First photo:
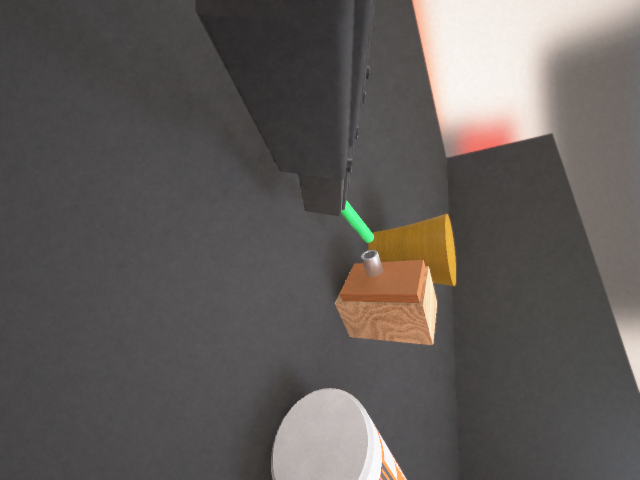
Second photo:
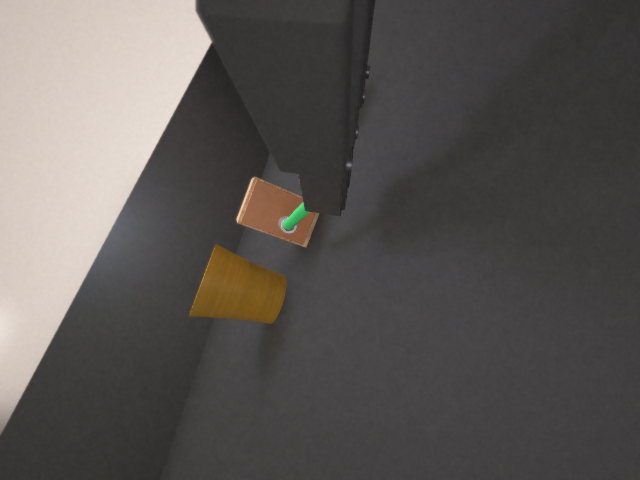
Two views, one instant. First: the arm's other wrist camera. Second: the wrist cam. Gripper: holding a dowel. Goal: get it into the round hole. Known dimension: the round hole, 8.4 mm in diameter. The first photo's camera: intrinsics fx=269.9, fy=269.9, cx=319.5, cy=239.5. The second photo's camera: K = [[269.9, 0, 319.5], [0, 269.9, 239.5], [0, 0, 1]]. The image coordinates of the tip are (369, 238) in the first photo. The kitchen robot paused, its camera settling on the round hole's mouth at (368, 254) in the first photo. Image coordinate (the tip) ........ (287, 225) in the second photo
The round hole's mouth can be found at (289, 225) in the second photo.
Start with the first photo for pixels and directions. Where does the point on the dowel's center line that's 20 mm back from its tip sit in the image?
(356, 223)

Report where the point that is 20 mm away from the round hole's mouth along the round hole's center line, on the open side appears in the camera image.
(360, 230)

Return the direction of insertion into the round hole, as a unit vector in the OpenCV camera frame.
[0.35, 0.83, 0.42]

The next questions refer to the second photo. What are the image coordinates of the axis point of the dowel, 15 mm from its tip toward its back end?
(296, 217)

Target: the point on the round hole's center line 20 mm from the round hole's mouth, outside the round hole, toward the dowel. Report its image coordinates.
(295, 228)

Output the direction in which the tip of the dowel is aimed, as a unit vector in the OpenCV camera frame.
[-0.46, 0.30, 0.83]

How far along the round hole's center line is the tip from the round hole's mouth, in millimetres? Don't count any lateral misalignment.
13 mm

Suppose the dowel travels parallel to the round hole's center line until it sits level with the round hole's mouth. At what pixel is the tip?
(284, 223)

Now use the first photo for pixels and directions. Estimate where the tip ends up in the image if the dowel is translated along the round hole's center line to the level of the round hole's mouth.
(374, 254)

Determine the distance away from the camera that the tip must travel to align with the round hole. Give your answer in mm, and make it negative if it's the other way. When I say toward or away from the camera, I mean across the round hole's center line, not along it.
2

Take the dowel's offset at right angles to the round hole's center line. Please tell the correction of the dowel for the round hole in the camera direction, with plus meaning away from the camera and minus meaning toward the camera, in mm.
+2 mm

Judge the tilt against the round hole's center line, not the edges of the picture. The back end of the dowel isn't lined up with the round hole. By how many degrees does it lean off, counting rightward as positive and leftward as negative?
-12.7°

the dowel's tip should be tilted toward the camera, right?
yes

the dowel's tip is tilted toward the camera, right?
no

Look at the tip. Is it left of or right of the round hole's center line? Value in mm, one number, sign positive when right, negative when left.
4

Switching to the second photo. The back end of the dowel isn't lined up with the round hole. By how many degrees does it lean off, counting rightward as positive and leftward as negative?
+11.7°

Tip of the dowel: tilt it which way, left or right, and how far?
11.7° to the right
